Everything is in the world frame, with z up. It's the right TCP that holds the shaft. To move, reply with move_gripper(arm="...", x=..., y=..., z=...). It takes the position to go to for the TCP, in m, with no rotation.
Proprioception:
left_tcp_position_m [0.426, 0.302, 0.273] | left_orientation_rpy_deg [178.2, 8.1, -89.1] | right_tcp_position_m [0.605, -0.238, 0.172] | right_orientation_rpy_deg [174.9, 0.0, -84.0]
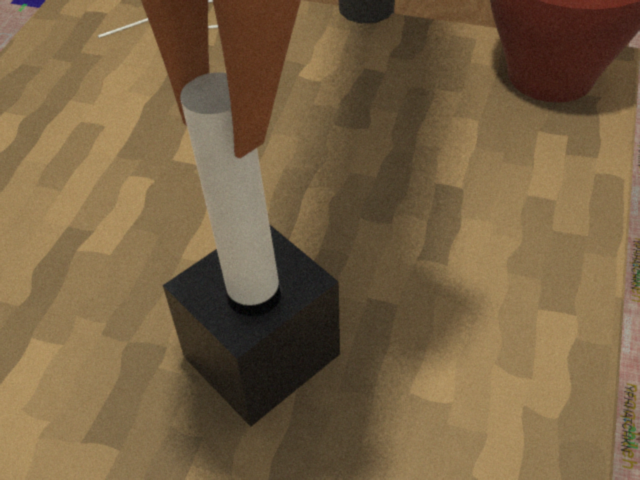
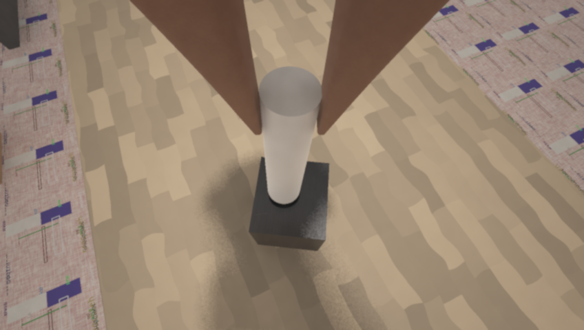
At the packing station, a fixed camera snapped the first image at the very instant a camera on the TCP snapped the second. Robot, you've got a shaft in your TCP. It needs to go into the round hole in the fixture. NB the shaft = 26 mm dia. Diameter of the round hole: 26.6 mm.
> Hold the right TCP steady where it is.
move_gripper(arm="right", x=0.605, y=-0.238, z=0.172)

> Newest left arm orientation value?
[178.2, 8.1, -89.1]

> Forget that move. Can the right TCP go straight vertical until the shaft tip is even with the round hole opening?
move_gripper(arm="right", x=0.605, y=-0.238, z=0.164)
